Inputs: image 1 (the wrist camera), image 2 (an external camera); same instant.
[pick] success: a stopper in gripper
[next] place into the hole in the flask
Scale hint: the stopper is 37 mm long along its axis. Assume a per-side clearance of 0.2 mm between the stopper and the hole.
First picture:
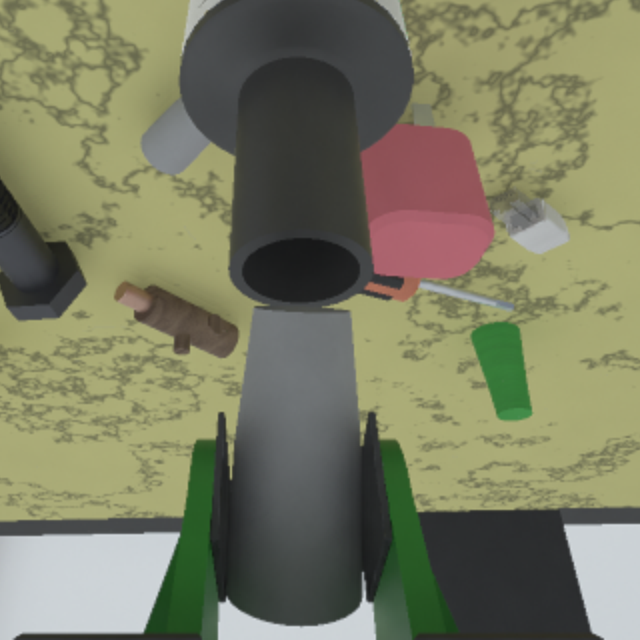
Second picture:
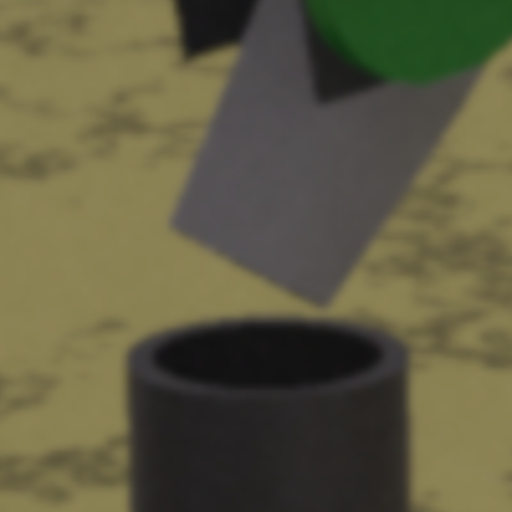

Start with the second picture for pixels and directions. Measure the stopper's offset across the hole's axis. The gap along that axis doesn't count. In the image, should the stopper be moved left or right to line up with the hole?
Right
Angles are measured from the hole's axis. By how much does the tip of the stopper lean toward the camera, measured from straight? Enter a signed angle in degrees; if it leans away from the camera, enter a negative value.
17.2°
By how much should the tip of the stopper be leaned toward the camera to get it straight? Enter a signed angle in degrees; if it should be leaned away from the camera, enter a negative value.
-17.2°
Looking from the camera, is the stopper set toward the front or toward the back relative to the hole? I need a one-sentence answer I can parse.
It is set toward the front.
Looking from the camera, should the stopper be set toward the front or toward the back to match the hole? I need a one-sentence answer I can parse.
It should be set toward the back.
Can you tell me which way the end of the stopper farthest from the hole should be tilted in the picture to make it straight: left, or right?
Left
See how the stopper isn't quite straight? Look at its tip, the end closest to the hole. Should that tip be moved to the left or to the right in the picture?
Right
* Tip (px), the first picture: (302, 309)
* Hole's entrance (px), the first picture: (300, 272)
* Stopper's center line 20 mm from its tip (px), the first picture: (297, 456)
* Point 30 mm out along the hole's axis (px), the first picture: (306, 483)
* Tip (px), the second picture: (247, 268)
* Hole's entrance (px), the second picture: (267, 355)
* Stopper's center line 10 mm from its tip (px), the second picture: (308, 152)
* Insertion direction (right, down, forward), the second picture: [0.02, 0.97, 0.25]
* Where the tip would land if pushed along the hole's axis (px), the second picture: (248, 359)
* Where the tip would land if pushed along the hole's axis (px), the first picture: (300, 266)
